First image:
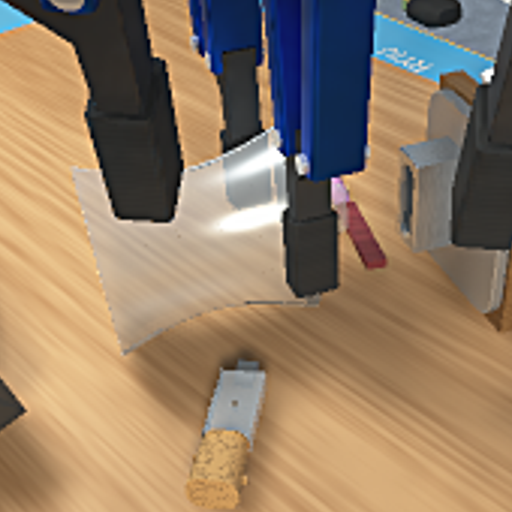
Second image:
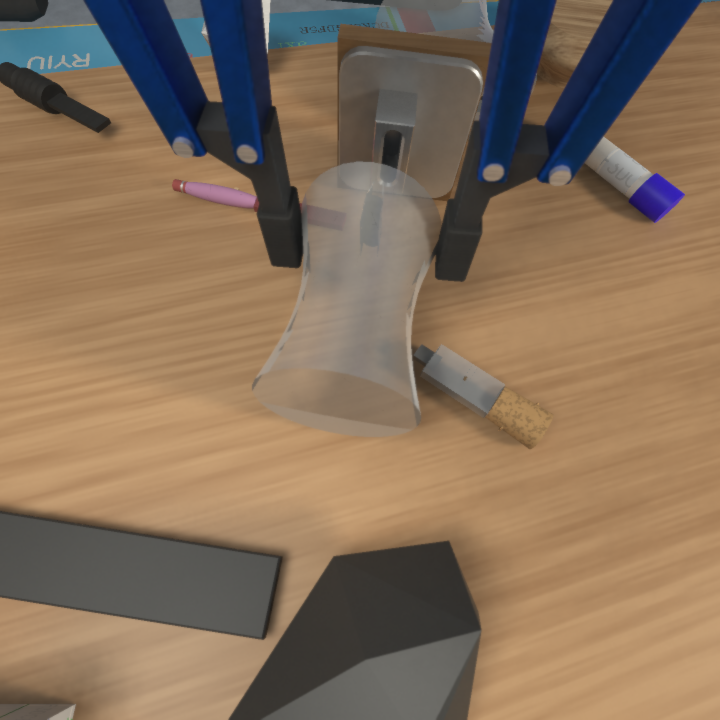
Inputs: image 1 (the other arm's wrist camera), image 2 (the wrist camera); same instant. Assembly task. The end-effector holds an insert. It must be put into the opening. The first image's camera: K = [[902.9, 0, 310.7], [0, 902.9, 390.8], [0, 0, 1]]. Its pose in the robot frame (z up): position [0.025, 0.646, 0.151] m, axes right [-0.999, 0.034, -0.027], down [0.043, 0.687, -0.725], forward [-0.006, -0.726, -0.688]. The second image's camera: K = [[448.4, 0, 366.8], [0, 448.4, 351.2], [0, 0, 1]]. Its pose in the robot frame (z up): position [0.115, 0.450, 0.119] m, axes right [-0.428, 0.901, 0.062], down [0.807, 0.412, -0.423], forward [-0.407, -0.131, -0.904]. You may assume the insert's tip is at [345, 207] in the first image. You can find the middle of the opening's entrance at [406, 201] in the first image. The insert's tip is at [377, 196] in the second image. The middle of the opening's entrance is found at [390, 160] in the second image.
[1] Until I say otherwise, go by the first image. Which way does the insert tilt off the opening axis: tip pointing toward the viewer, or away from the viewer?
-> Toward
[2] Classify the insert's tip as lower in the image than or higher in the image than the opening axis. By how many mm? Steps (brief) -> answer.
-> Tip at [345, 207], opening at [406, 201]
Gap along the axis ≈ 18.9 mm
Pushed straight in, it lands at [402, 193]
Its miss has a component of 9.0 px toward the top of the picture
Scale that way ≈ 3.35 px/mm
Offset = 9.0 / 3.35 = 2.7 mm
Final answer: 2.7 mm higher
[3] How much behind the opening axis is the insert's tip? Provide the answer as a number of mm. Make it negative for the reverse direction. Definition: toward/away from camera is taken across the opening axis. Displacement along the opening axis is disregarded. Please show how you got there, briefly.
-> The first image: tip at [345, 207], opening at [406, 201]
The second image: tip at [377, 196], opening at [390, 160]
Let g be the gap along the axis, d the offset away from the first image's camera, and s the offset downward in the first image
s ≈ -2.7 mm
In the first image it looks 18.0 mm out along the axis: 0.92 g + 0.39 d = 18.0
In the second image it looks -2.9 mm across the axis (right is positive): -0.83 d + 0.55 s = -2.9
Solving: g = 18.8 mm, d = 1.7 mm
Final answer: 1.7
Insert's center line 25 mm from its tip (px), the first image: [265, 226]
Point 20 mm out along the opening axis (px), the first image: [345, 216]
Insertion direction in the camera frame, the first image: [0.93, -0.27, 0.25]
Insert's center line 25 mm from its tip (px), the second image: [365, 257]
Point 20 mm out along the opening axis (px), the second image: [385, 202]
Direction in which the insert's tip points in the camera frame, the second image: [0.16, -0.90, 0.40]
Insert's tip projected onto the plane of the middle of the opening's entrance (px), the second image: [382, 156]
